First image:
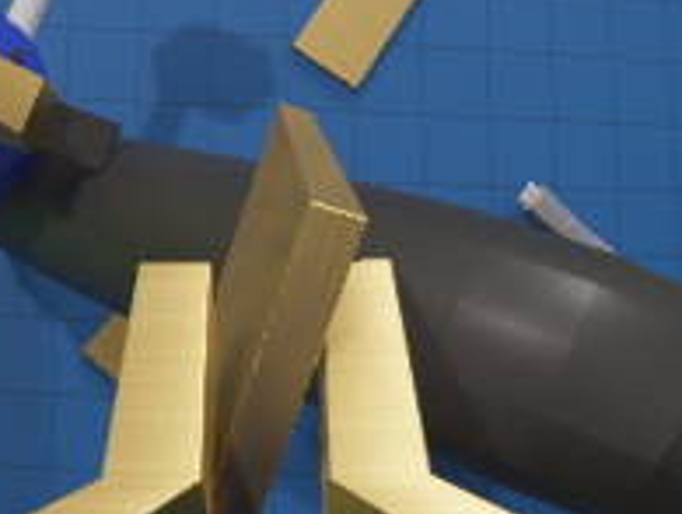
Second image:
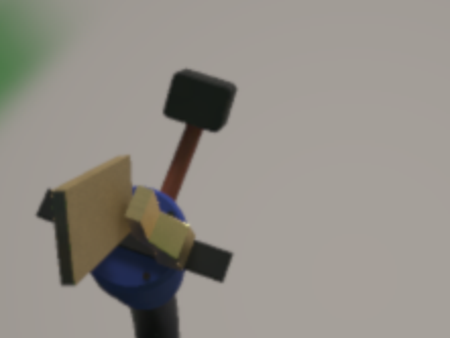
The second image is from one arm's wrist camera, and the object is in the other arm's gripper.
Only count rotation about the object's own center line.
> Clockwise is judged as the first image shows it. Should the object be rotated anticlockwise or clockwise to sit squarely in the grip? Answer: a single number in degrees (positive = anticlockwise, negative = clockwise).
19.1

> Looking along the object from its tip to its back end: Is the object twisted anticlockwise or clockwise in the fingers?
Anticlockwise

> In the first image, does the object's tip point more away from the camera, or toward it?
Away
